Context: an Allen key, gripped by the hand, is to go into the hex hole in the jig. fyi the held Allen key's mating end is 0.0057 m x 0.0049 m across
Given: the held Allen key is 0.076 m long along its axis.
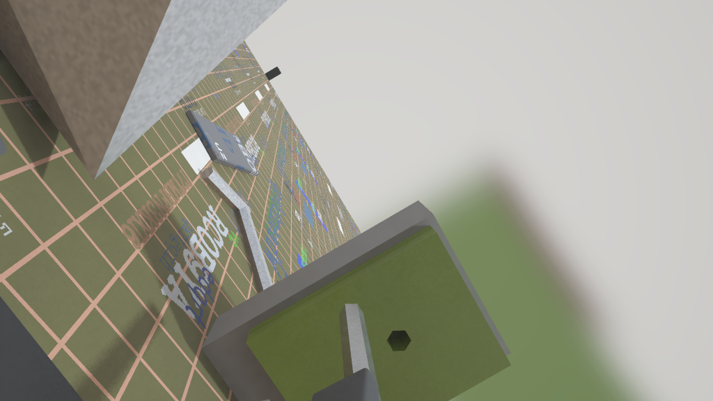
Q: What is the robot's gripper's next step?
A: Move the Allen key 10 mm right and 14 mm away from the camera. Then guide it straight in.

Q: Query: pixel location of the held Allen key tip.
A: (351, 313)

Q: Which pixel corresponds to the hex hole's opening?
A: (398, 340)

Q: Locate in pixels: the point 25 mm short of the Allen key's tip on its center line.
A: (358, 367)

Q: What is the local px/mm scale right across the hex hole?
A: 3.9

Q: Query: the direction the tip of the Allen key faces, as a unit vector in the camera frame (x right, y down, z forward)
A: [-0.08, -0.18, 0.98]

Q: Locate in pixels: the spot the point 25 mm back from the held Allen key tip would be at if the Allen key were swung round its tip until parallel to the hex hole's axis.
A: (358, 367)

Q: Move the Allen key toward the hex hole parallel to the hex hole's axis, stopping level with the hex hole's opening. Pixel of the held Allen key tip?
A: (349, 299)

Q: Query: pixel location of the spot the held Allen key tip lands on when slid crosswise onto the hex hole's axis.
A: (404, 356)
